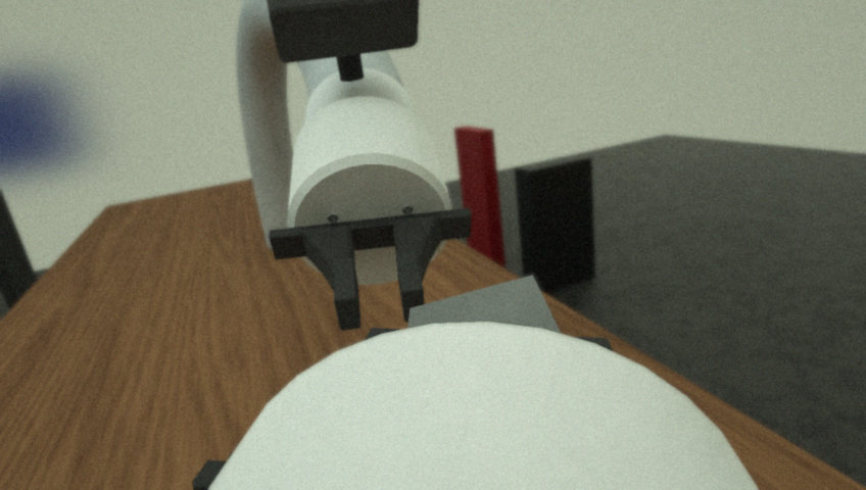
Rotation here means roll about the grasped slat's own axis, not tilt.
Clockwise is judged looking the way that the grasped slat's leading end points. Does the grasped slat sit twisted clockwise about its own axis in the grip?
no
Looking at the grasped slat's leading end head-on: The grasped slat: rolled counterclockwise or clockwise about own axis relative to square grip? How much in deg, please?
clockwise, 16.3°
